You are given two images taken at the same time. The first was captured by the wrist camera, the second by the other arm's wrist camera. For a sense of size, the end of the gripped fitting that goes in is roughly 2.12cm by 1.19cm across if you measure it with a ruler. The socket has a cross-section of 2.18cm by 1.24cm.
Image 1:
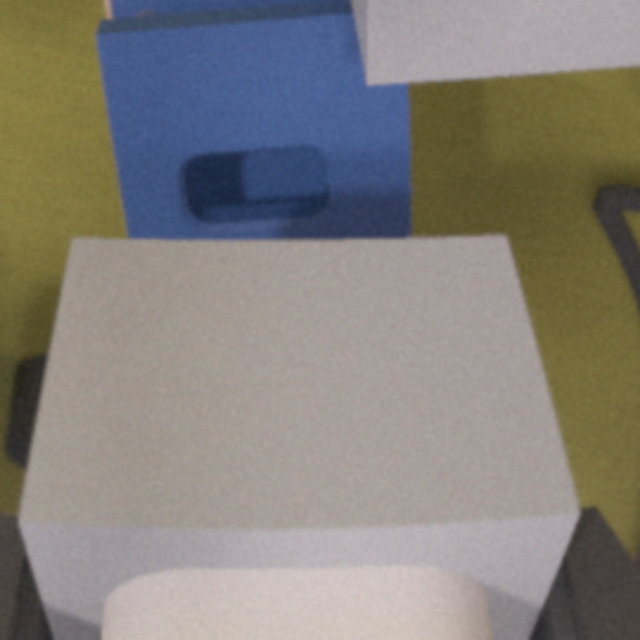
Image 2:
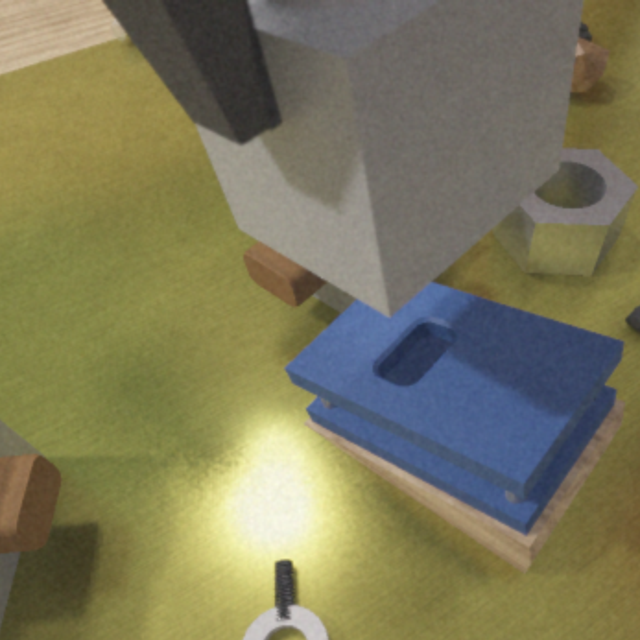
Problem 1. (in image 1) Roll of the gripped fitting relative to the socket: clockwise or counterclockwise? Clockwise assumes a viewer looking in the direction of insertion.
clockwise
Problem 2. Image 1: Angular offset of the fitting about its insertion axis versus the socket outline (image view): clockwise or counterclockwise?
clockwise
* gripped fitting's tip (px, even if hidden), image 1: [284, 272]
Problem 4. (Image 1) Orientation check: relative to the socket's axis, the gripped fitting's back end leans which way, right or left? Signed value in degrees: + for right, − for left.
-1
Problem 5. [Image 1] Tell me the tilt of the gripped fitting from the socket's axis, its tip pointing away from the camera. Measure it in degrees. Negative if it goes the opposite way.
-8
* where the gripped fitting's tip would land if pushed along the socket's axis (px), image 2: [424, 340]
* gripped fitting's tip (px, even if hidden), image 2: [406, 265]
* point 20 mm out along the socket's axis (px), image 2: [399, 282]
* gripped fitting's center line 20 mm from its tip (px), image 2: [396, 180]
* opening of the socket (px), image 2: [416, 349]
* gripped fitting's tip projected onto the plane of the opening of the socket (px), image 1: [279, 187]
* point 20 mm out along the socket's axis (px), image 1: [258, 266]
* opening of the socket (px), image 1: [257, 190]
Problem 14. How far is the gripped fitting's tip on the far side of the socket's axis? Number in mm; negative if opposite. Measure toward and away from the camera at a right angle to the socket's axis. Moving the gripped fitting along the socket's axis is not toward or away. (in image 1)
-0.3
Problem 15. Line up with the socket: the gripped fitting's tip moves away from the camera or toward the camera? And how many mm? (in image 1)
0.3 mm away
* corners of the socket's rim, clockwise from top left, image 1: [181, 160], [326, 148], [331, 218], [190, 229]
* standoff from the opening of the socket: 22.1 mm
